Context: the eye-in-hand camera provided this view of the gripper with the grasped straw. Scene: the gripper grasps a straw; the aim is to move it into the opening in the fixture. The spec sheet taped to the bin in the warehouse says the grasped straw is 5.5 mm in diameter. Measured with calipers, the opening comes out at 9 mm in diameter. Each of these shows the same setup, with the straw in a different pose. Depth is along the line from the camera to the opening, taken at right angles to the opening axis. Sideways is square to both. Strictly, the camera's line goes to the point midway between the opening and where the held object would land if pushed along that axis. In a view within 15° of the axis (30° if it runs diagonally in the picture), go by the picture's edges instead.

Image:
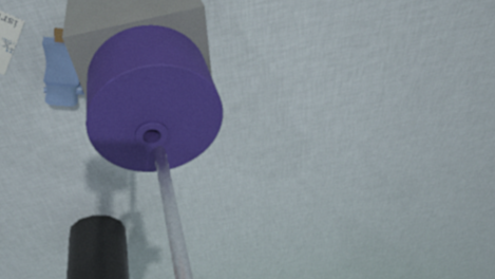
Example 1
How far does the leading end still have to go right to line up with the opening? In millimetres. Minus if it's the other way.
-2.3

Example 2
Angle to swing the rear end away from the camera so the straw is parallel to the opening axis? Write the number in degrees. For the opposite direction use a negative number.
8

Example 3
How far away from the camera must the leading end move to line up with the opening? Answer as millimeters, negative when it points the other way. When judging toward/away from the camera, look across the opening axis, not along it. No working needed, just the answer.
2.9
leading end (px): (159, 150)
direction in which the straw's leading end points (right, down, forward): [-0.14, -0.56, 0.82]

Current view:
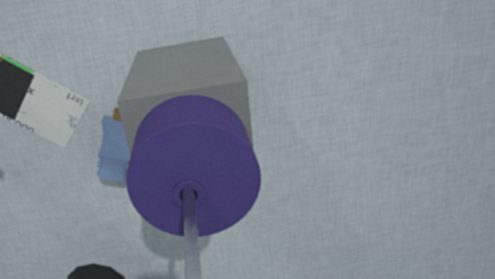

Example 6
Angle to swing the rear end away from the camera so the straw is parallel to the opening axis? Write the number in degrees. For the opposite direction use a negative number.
7

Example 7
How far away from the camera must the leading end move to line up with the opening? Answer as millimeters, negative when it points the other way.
3.8
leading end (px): (188, 192)
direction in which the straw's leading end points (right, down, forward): [0.01, -0.32, 0.95]

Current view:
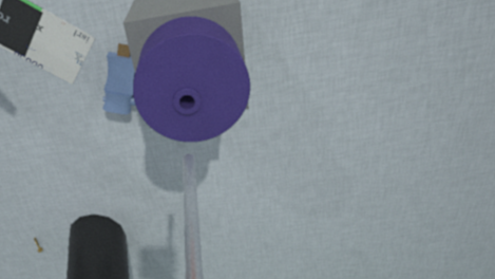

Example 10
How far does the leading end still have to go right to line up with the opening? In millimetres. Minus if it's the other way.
0.6

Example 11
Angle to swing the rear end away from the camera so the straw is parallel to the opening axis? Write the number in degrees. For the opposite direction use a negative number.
0

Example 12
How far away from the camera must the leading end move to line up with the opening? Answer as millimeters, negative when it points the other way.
-5.3

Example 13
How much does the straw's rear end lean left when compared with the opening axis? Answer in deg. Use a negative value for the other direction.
0
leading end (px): (188, 158)
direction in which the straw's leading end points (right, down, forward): [0.01, -0.51, 0.86]

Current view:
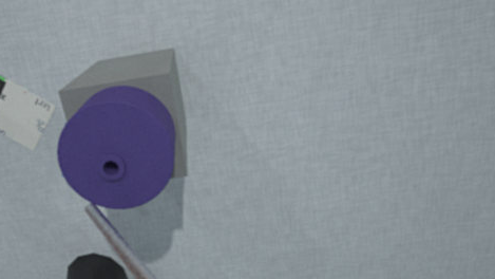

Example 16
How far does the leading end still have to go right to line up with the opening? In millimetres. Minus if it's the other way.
1.2

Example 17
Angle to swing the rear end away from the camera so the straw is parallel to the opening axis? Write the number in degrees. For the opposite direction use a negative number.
17

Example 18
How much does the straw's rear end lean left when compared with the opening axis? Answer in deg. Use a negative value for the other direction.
-27
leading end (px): (90, 208)
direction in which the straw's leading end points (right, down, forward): [-0.49, -0.25, 0.83]

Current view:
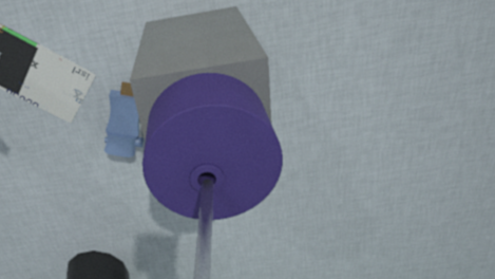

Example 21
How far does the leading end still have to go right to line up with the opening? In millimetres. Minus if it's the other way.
-0.2

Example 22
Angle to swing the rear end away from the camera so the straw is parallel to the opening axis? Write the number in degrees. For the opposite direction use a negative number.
10

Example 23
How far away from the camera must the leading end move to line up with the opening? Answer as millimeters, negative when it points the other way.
-2.2

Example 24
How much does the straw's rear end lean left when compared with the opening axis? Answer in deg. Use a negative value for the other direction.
5
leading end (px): (207, 184)
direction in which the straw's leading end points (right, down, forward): [0.11, -0.37, 0.92]

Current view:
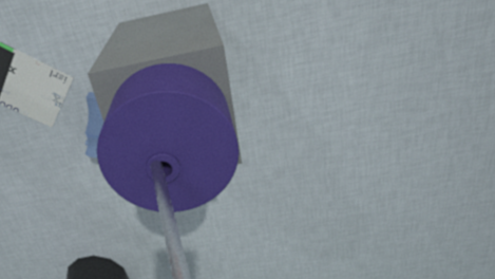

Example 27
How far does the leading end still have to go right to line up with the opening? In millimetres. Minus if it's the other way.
3.2

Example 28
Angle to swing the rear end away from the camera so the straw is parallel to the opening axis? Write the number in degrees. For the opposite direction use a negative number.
1

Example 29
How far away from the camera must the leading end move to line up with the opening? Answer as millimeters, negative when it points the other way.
2.1

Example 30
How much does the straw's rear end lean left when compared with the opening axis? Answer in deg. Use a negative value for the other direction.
-10
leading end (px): (156, 165)
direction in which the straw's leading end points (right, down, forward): [-0.16, -0.48, 0.87]

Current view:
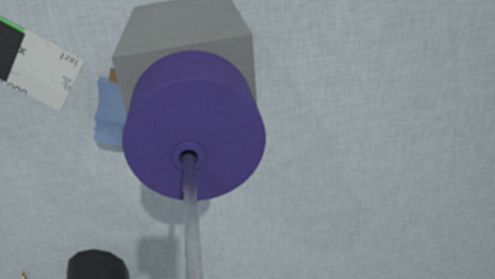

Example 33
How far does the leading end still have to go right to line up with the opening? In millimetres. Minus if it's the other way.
0.0

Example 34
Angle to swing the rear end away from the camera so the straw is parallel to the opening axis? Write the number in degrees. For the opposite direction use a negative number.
0

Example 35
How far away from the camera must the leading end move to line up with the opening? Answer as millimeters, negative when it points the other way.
0.0

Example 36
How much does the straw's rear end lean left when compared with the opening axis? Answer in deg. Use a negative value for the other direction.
0
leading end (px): (188, 158)
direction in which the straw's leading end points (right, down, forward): [0.01, -0.51, 0.86]

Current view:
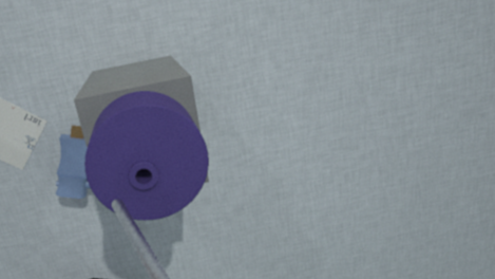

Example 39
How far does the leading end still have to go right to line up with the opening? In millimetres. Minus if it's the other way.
13.1

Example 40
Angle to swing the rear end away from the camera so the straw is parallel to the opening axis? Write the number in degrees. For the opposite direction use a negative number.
2

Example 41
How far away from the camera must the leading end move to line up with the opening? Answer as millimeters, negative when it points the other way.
-3.1

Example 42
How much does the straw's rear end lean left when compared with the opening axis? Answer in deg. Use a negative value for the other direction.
-15
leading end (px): (117, 204)
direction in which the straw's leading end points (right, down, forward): [-0.37, -0.26, 0.89]
